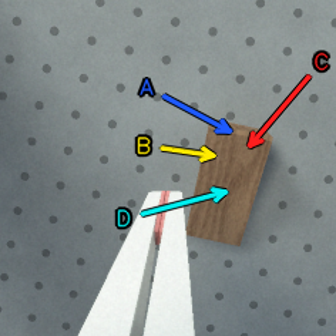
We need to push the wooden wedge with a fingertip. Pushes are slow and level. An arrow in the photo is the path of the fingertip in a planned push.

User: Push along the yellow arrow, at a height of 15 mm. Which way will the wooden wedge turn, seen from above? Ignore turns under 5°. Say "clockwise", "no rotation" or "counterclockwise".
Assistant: clockwise

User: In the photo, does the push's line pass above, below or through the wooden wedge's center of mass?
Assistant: Above it

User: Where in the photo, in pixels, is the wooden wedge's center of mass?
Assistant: (229, 171)
